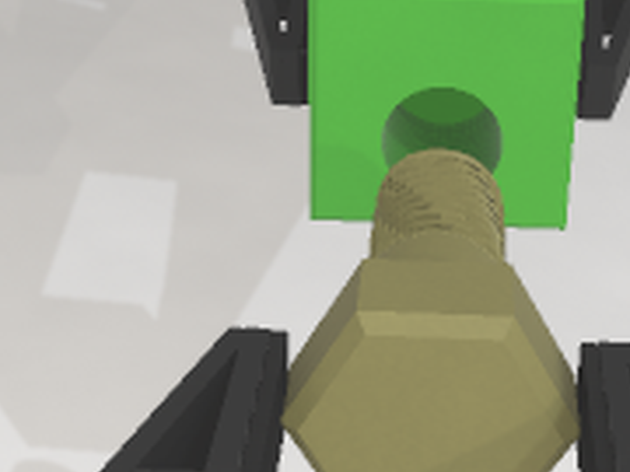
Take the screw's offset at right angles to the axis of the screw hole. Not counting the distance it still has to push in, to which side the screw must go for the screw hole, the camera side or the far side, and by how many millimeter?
To the far side, 2.2 mm.
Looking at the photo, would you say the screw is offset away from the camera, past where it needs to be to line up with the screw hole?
No
